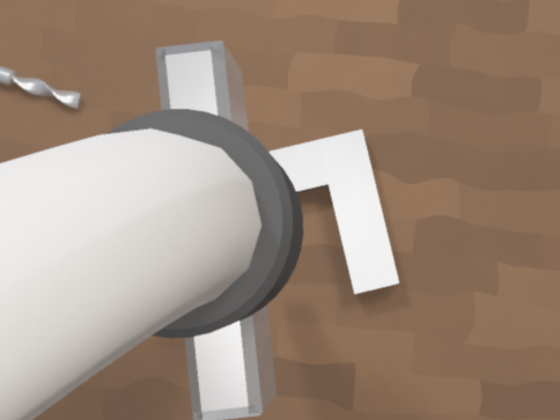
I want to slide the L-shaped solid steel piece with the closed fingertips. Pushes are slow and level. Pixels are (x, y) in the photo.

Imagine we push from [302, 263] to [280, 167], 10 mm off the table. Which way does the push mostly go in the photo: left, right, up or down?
up

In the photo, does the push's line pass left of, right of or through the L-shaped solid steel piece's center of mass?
Left of it

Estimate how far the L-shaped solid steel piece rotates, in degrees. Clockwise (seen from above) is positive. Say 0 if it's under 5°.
22
